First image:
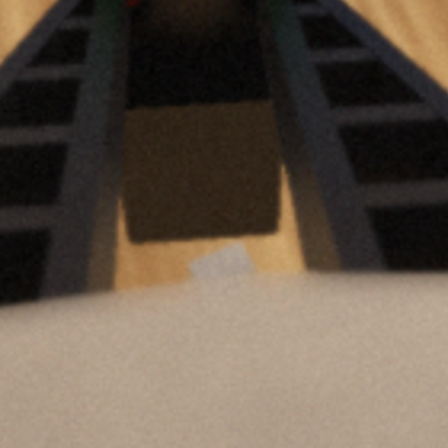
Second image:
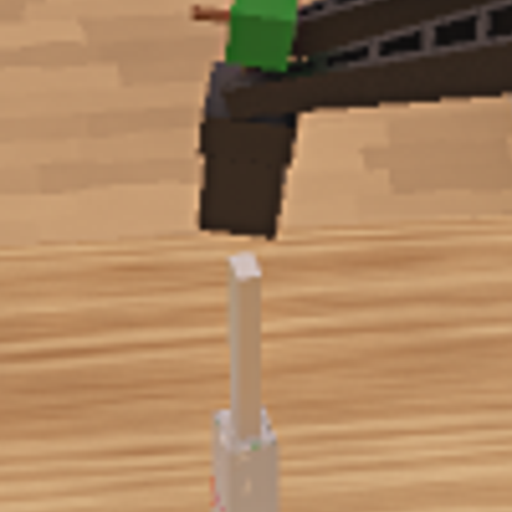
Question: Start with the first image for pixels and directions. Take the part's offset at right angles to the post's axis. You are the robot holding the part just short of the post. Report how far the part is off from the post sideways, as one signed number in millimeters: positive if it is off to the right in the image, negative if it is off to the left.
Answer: -2.3 mm

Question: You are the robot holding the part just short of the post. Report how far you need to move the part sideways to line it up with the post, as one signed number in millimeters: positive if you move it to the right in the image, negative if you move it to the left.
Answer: +2.3 mm

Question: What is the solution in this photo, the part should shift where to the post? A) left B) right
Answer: B

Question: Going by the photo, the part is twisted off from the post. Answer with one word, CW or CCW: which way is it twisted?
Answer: CW

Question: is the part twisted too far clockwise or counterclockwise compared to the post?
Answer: clockwise

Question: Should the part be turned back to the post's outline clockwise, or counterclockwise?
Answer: counterclockwise

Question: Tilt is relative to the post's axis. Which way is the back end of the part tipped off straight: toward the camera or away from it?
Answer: The back end is tipped toward the camera.
